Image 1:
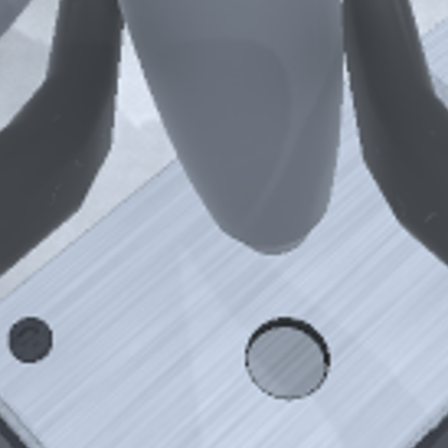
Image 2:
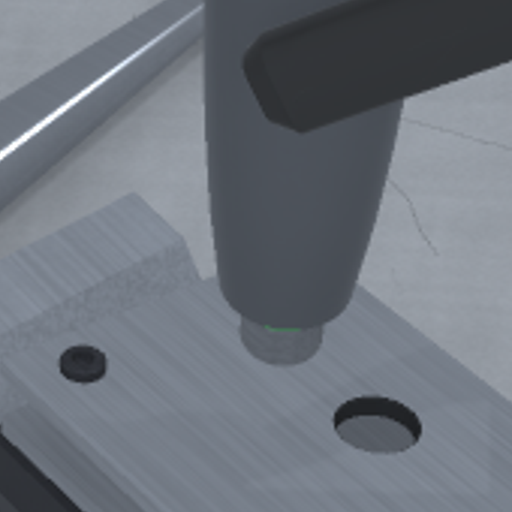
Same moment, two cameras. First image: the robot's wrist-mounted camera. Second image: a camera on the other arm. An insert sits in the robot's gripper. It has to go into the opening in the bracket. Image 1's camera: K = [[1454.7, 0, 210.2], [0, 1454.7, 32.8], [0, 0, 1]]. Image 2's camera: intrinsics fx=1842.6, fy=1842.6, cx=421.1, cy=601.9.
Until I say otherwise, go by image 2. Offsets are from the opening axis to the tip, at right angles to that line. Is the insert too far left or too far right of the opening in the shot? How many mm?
Left, 10 mm
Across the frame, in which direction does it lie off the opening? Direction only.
left
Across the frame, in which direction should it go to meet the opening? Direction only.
right
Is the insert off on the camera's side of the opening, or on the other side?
the camera's side
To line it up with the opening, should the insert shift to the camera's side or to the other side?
the other side
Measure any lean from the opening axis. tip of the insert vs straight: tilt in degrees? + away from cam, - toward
+9.5°
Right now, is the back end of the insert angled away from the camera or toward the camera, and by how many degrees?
Toward the camera, 9.5 degrees
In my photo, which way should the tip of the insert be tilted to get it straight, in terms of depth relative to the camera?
Toward the camera
